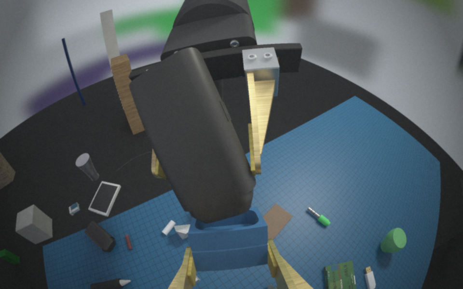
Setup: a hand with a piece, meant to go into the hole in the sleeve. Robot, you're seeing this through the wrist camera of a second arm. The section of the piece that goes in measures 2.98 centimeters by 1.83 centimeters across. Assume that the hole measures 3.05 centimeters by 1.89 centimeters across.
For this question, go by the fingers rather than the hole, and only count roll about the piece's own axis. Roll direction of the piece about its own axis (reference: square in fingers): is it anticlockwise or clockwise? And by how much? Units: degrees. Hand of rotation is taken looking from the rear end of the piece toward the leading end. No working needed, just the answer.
anticlockwise, 1.1°

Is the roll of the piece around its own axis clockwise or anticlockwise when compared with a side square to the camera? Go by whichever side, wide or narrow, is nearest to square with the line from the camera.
clockwise

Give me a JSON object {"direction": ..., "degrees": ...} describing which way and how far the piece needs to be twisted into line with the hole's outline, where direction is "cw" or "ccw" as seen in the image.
{"direction": "ccw", "degrees": 12.3}

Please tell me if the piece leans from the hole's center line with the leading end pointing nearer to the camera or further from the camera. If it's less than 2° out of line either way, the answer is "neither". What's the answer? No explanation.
further

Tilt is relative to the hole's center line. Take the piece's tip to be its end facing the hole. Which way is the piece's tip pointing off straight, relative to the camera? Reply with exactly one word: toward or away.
away

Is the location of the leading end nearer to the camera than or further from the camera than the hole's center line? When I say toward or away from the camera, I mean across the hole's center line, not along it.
nearer

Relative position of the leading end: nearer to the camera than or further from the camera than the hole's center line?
nearer
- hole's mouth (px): (226, 219)
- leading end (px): (226, 210)
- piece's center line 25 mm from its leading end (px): (203, 162)
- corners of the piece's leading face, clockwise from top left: (208, 209), (251, 195), (250, 211), (200, 225)
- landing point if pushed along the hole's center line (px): (228, 222)
